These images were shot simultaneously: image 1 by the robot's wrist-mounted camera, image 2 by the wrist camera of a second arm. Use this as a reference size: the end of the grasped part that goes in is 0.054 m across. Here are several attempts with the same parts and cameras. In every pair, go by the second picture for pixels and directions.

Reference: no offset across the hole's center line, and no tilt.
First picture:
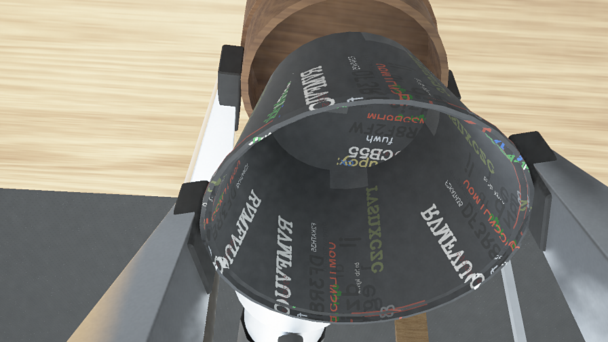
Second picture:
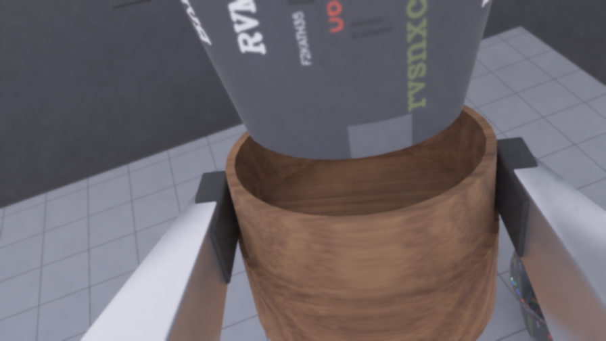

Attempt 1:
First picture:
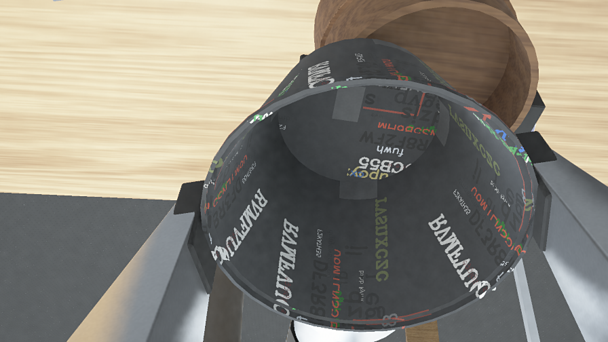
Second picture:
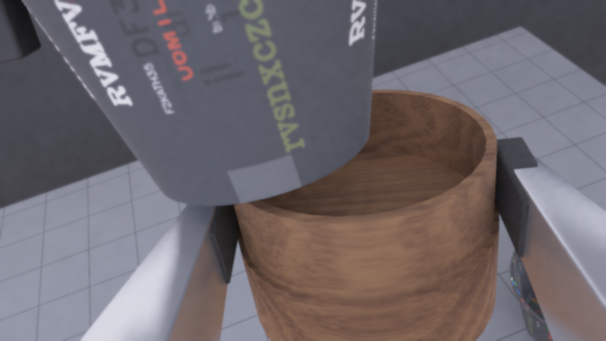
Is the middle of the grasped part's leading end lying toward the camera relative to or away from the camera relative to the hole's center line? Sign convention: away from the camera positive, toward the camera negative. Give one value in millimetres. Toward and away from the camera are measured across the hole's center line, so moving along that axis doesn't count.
-3.9
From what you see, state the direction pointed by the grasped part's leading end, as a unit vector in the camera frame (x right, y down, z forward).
[0.22, 0.88, 0.42]

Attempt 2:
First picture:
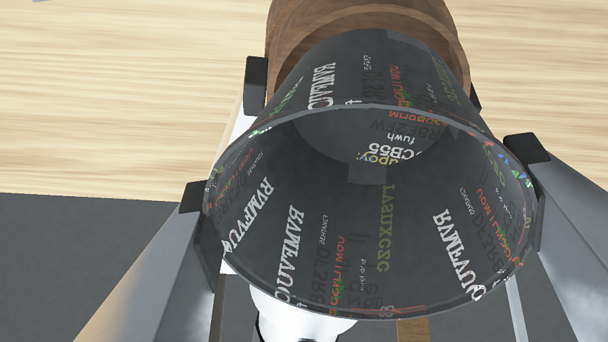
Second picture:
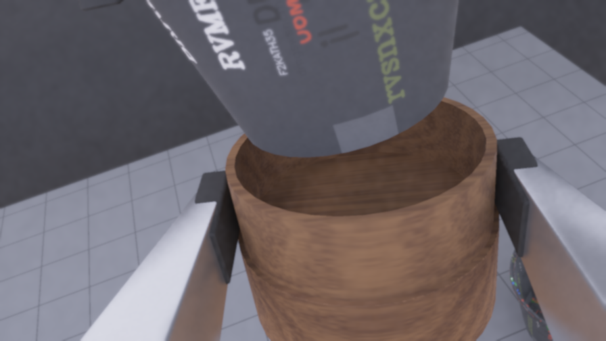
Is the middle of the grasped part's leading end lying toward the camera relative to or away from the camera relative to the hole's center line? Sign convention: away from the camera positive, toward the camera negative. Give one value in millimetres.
5.7
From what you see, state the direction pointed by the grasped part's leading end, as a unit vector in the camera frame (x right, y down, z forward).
[0.27, 0.79, 0.54]

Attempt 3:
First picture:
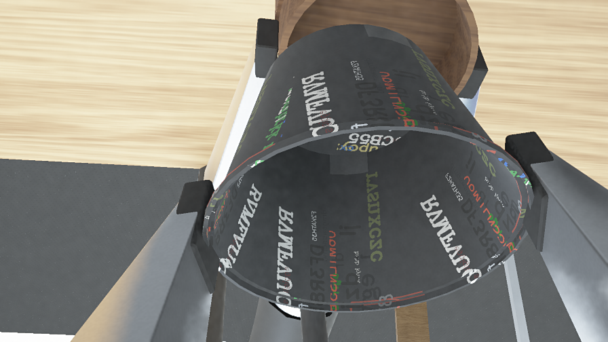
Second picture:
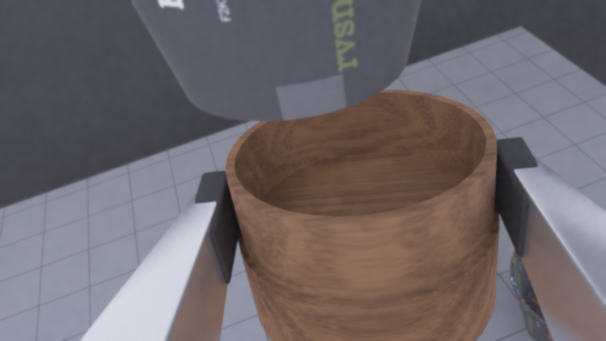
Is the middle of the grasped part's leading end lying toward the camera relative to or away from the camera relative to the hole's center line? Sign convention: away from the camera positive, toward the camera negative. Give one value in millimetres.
1.4
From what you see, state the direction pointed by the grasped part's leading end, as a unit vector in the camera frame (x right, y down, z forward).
[0.13, 0.81, 0.57]

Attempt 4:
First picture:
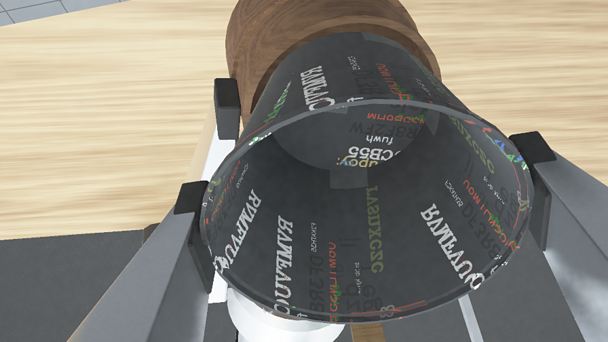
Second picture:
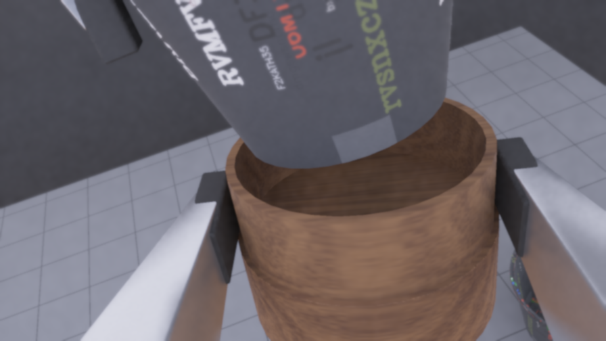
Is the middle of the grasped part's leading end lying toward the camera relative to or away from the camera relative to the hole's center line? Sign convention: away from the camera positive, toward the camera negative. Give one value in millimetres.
6.5
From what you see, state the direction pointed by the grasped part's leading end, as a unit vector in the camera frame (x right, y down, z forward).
[0.31, 0.80, 0.52]

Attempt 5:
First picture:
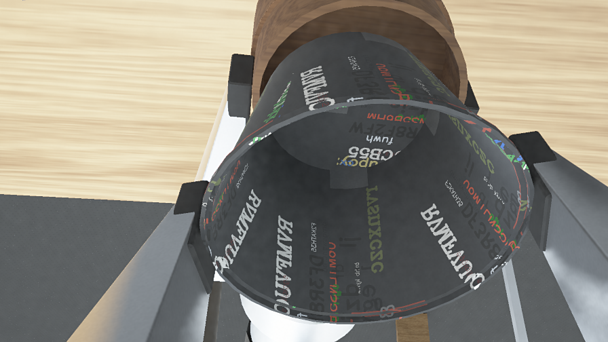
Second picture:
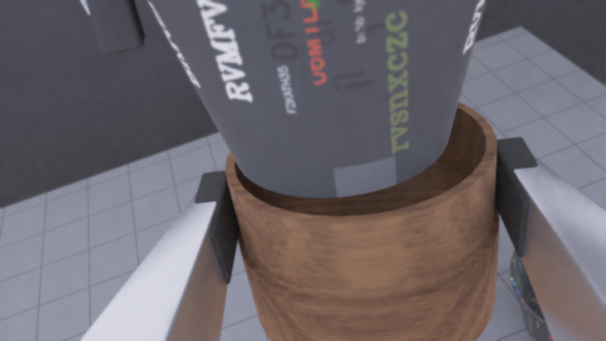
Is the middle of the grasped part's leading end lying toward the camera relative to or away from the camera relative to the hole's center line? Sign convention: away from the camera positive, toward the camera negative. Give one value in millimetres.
-1.5
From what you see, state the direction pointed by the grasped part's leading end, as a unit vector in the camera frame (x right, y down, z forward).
[0.14, 0.85, 0.51]
